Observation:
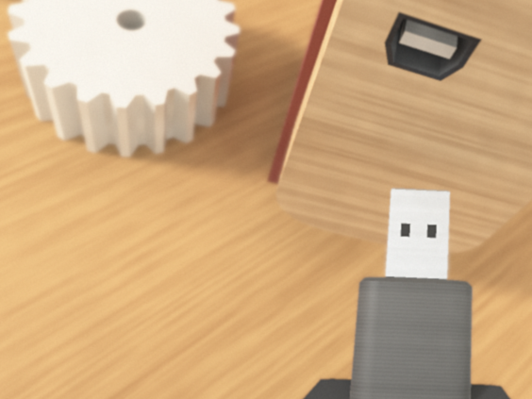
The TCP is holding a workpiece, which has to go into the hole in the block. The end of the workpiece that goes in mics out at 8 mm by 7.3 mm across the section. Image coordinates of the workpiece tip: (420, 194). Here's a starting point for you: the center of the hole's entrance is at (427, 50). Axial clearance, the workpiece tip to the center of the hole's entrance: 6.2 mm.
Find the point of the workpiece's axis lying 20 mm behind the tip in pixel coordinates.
(412, 345)
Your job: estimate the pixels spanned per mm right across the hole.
8.6
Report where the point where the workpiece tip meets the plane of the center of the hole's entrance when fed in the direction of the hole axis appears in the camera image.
(425, 157)
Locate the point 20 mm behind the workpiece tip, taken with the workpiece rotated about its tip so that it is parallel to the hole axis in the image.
(402, 339)
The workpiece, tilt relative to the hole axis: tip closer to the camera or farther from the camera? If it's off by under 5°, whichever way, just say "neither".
Closer
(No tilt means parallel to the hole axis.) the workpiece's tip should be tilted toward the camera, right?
no
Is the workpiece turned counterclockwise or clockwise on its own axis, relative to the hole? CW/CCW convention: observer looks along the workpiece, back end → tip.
Counterclockwise
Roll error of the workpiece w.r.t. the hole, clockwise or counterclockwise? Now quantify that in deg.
Counterclockwise, 17°
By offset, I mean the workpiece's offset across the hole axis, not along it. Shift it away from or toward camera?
Toward
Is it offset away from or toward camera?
Away
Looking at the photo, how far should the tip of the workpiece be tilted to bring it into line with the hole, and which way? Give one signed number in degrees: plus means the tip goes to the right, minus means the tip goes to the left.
4°
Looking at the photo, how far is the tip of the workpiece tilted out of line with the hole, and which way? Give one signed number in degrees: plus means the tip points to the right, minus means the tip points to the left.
-4°
